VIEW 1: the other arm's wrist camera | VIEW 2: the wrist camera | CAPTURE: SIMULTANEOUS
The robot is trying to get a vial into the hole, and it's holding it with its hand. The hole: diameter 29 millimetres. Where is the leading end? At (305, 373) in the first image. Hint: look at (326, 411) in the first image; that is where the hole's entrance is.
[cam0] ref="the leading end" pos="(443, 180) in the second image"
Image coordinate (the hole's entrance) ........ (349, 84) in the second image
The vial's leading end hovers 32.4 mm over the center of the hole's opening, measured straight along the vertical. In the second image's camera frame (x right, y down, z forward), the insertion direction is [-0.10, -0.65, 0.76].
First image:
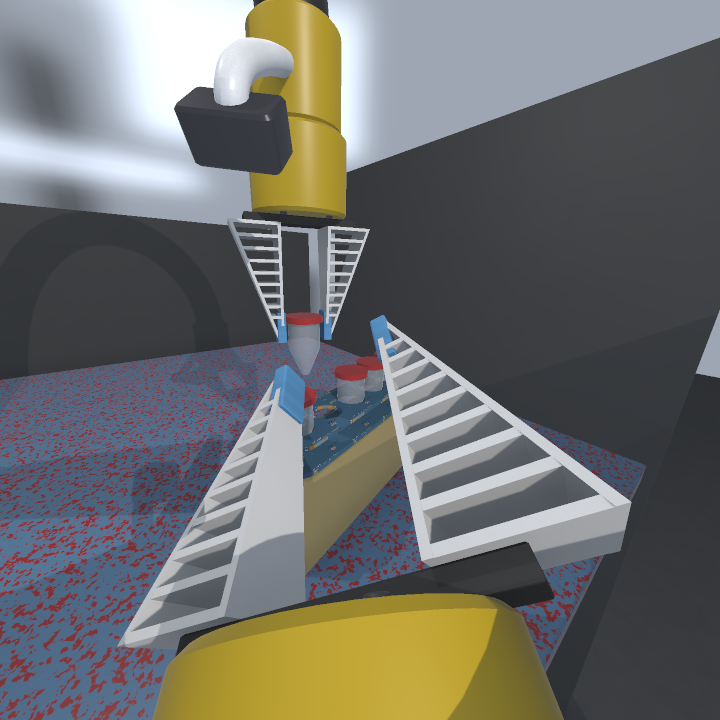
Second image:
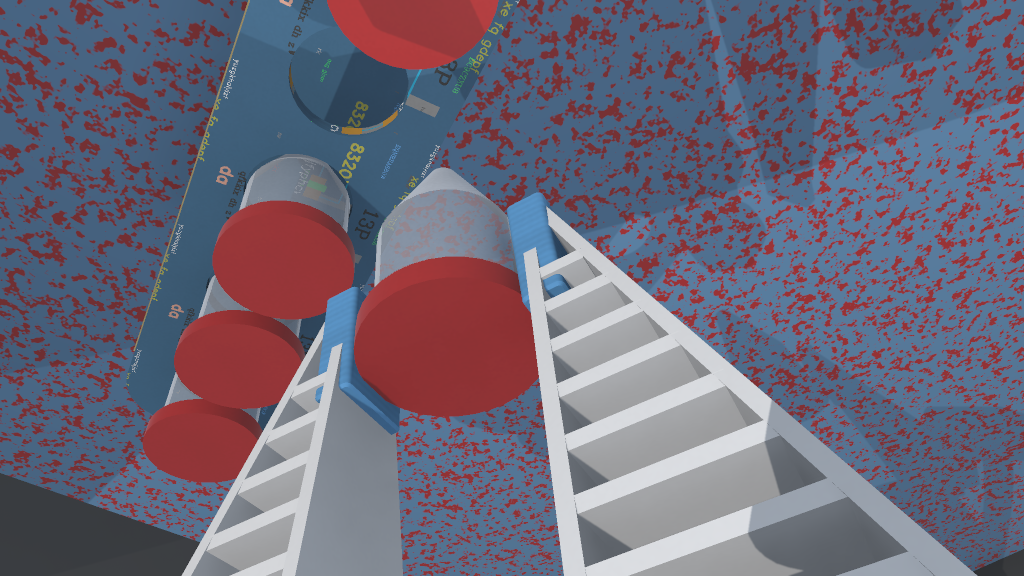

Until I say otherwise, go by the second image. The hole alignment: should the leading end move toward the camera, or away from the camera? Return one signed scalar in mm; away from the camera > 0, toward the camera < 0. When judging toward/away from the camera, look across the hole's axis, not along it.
-6.1
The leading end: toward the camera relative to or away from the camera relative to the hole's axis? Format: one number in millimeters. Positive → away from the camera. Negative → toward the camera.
6.1
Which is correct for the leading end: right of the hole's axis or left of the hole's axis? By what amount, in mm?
right, 22.5 mm
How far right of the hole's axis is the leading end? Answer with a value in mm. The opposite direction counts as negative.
22.5
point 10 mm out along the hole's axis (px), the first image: (326, 401)
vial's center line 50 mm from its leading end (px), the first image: (303, 319)
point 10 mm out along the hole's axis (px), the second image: (346, 102)
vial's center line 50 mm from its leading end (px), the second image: (452, 336)
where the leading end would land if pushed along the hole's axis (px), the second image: (438, 113)
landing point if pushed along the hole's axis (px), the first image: (306, 405)
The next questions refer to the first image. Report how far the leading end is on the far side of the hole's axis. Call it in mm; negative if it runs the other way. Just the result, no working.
13.8
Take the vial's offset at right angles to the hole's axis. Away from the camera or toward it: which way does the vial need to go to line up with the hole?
toward
